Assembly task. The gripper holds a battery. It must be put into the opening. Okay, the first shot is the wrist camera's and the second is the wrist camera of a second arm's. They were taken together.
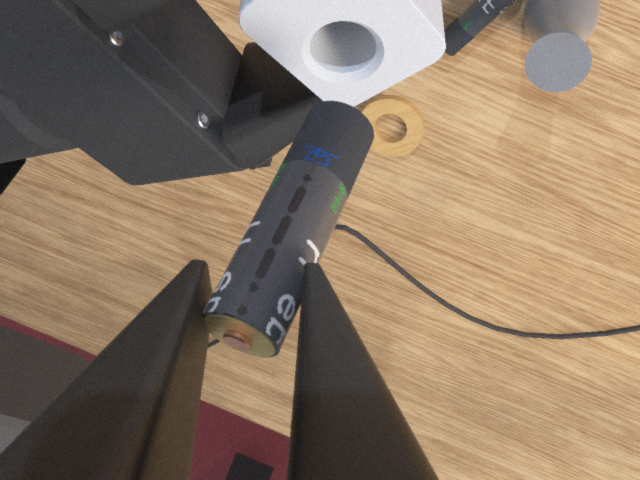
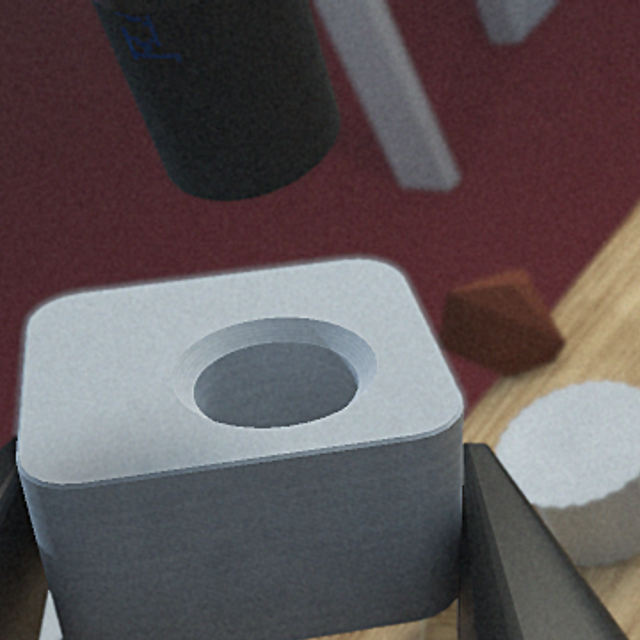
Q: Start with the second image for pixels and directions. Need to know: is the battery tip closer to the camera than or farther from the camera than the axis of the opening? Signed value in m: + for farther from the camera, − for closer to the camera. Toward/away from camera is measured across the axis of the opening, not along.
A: 0.0000

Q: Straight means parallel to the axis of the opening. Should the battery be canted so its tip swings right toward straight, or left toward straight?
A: Left

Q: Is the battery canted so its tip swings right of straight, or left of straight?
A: Right

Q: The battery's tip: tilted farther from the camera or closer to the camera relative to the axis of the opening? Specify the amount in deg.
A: farther, 15°

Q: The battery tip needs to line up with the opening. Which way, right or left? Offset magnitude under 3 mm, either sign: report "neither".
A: neither
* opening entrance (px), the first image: [342, 53]
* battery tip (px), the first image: [341, 125]
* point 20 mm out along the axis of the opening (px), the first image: [341, 122]
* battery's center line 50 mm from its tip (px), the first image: [239, 337]
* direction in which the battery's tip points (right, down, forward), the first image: [0.36, -0.79, 0.50]
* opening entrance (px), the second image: [274, 368]
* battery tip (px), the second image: [252, 142]
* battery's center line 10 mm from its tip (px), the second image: [213, 32]
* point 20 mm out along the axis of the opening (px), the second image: [253, 154]
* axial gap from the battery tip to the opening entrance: 0.0209 m
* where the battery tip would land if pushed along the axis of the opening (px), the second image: [274, 368]
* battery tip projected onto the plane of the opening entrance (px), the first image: [342, 53]
